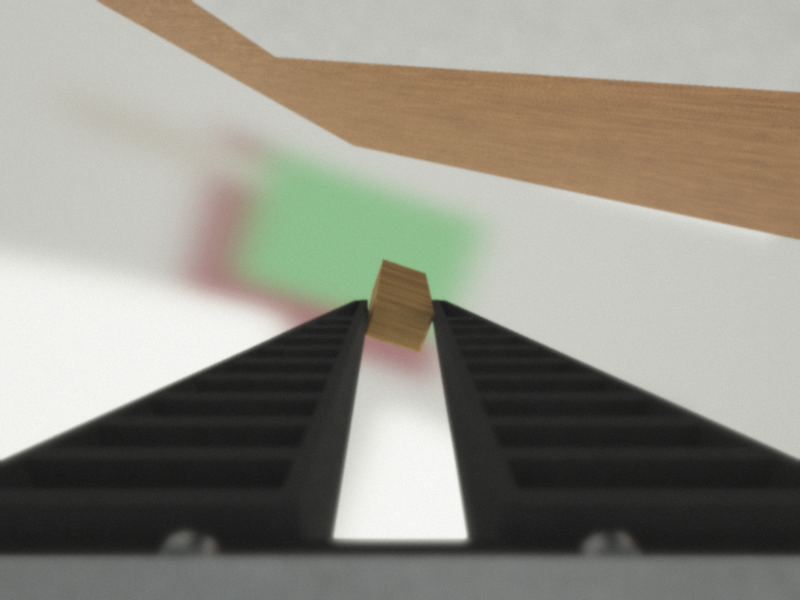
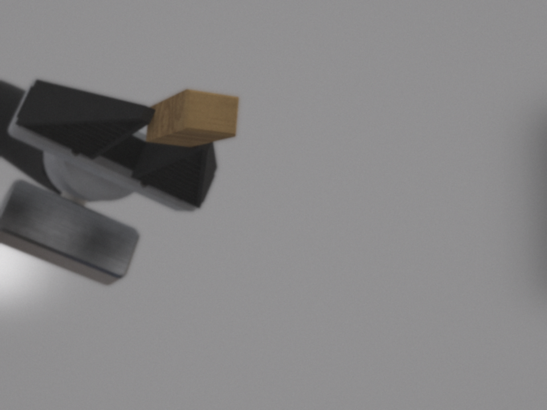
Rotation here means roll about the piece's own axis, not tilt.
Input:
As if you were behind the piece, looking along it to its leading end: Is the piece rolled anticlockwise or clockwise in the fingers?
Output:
Clockwise
